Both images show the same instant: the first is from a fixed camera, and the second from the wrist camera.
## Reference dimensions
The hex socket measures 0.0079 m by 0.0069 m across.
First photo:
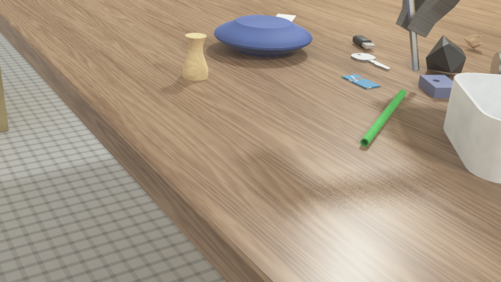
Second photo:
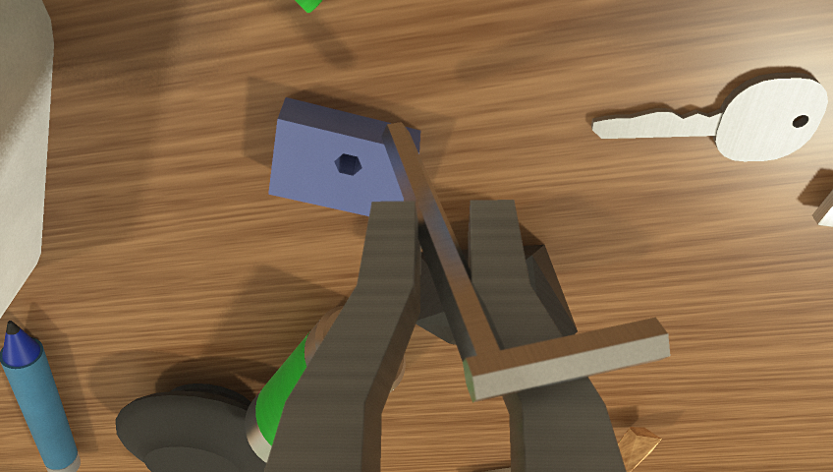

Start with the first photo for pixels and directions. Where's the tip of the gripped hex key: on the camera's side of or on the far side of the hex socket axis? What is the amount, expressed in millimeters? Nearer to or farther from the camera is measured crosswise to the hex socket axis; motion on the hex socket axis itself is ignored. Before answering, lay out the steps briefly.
The first photo: tip at (415, 70), hex socket at (436, 80)
The second photo: tip at (394, 133), hex socket at (348, 164)
Let g be the gap along the axis, d the offset away from the first photo's camera, and s the offset to the right in the first photo
s ≈ -20.7 mm
In the first photo it looks 6.7 mm out along the axis: 0.96 g + 0.29 d + 0.01 s = 6.7
In the second photo it looks 9.8 mm across the axis (right is positive): 0.89 d - 0.47 s = 9.8
Solving: g = 7.2 mm, d = 0.1 mm
Answer: Far side, 0.1 mm
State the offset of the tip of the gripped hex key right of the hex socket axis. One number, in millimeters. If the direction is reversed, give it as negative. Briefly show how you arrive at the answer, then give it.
Tip at (415, 70), hex socket at (436, 80)
Gap along the axis ≈ 7.0 mm
Pushed straight in, it lands at (414, 77)
Its miss has a component of 21.6 px left
Scale that way ≈ 1.04 px/mm
Offset = 21.6 / 1.04 = 20.8 mm
Answer: -20.8
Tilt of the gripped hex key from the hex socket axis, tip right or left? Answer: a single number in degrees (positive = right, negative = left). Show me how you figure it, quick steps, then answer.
Tip at (415, 70)
50 mm back along its center line: (412, 19)
If it were straight, that would be at (424, 20)
The difference has a component of 13.1 px left
At about 1.07 px/mm, that's 13.1 / 1.07 = 12.2 mm
Its rear end leans asin(12.2 / 50) = 14° that way, so its tip points right
Answer: +14
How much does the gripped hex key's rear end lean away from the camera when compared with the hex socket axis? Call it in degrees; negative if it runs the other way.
+7
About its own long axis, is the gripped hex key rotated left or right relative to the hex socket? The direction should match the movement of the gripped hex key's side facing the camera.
Right
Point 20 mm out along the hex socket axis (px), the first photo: (439, 61)
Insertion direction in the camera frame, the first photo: [-0.05, 0.91, 0.42]
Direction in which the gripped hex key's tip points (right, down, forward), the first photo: [0.14, 0.96, 0.23]
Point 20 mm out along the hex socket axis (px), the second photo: (338, 213)
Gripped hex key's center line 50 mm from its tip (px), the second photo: (446, 261)
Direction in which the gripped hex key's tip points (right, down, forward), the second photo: [-0.22, -0.60, 0.77]
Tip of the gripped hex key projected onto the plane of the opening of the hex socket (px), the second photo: (396, 117)
